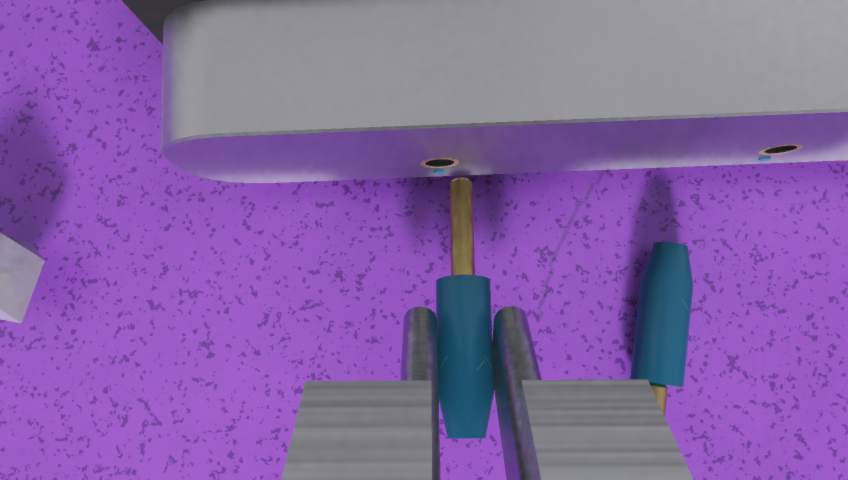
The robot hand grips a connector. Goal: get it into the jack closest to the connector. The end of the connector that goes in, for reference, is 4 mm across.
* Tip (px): (460, 180)
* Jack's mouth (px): (439, 162)
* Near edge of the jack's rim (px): (439, 159)
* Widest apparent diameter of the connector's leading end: 16 px
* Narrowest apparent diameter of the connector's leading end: 6 px
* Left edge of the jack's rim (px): (425, 163)
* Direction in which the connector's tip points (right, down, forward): [0.00, -0.96, 0.29]
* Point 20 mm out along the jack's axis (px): (444, 284)
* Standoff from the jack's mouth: 1.6 mm
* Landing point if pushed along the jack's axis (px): (460, 171)
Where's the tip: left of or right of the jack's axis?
Right
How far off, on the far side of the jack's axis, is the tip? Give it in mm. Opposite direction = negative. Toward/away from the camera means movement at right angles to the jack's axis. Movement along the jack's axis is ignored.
6.8
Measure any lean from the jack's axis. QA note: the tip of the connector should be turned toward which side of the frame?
Left
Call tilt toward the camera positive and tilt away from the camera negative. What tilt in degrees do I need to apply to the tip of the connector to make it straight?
+9°
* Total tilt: 9°
